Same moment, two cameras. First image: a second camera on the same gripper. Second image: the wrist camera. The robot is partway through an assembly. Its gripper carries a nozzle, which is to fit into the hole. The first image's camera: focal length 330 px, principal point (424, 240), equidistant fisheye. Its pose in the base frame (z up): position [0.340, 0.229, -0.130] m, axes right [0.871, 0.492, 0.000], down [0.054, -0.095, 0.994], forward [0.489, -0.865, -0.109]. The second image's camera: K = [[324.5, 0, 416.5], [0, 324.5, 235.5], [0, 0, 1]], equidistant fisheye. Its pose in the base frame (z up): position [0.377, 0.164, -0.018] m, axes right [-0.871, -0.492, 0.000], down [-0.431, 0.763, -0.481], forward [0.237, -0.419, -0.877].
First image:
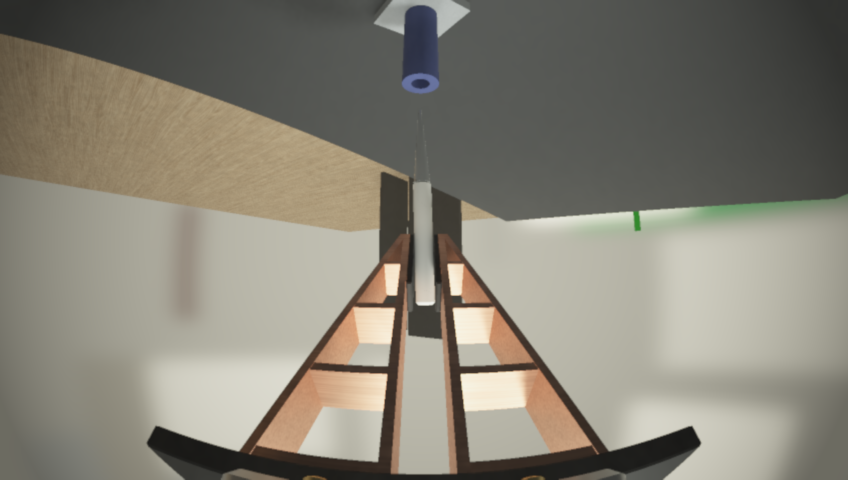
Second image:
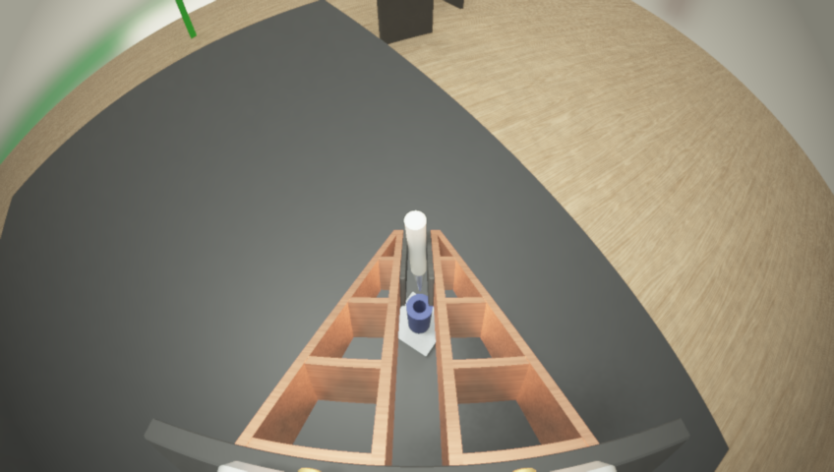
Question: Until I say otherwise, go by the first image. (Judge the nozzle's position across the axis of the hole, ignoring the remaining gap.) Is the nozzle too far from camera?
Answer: Yes
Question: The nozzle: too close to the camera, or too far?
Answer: Too far
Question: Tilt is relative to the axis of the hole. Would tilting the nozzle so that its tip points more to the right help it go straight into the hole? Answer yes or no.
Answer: yes
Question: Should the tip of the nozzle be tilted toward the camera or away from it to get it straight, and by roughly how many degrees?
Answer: Toward the camera, 3°
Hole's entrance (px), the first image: (420, 83)
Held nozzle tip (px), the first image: (419, 110)
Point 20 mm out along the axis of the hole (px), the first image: (420, 121)
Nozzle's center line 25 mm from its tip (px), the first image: (421, 158)
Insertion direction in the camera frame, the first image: [0.00, -0.99, 0.11]
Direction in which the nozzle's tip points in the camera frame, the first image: [-0.03, -0.99, 0.15]
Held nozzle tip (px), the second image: (420, 289)
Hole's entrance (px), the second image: (419, 306)
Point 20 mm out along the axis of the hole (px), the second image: (419, 296)
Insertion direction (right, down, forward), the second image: [0.00, 0.48, 0.88]
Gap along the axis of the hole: 10.5 mm
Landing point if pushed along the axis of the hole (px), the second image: (420, 295)
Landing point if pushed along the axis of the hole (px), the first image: (420, 92)
